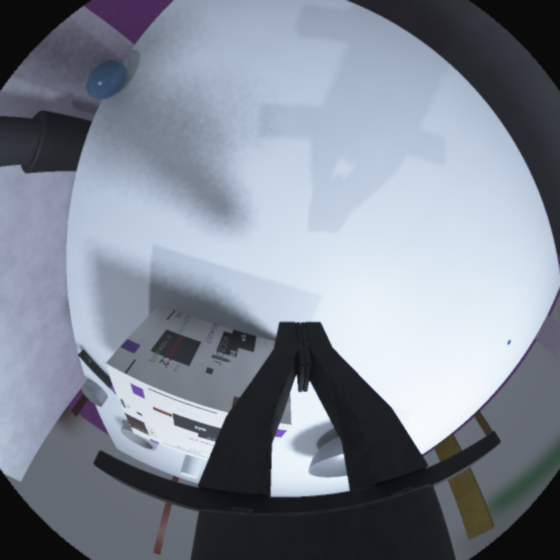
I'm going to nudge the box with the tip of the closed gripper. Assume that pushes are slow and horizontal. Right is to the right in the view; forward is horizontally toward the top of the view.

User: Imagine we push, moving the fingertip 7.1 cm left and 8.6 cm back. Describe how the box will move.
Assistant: It slides along with almost no turn.

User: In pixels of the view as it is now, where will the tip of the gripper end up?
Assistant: (204, 415)
